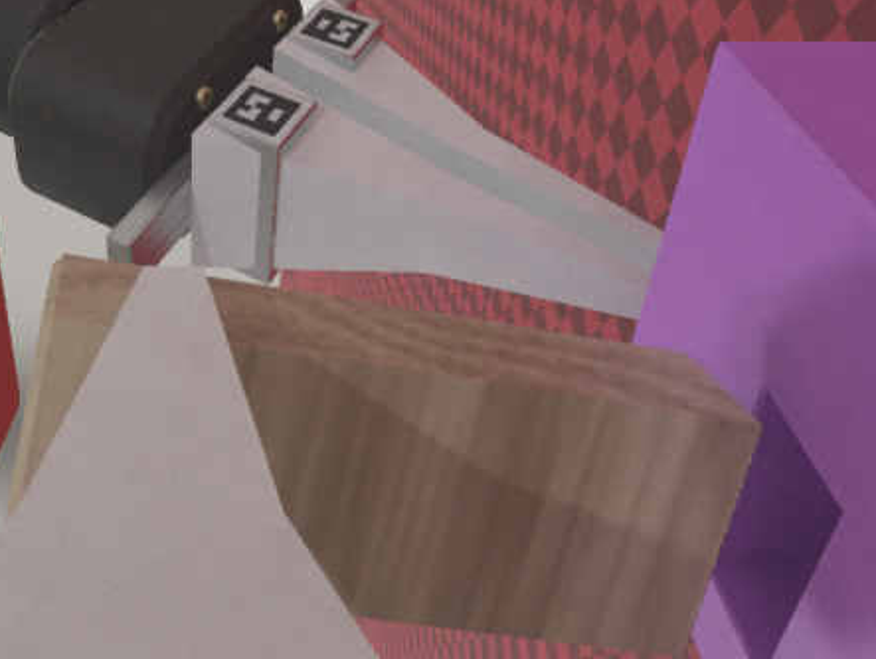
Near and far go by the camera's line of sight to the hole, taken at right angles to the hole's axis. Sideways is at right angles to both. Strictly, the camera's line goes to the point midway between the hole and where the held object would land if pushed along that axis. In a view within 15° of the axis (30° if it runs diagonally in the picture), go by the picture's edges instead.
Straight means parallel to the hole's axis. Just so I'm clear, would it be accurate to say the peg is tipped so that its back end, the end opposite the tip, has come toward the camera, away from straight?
Yes
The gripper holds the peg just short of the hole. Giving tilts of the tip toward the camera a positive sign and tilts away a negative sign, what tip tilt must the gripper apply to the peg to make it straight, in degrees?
+10°
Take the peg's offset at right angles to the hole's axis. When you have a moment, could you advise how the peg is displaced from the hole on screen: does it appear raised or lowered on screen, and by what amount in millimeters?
Raised, 3.9 mm
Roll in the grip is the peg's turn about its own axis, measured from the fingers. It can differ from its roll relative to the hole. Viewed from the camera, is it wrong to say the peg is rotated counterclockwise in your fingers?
No
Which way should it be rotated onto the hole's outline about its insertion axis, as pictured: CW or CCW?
CW
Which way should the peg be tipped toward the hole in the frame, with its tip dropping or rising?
rising
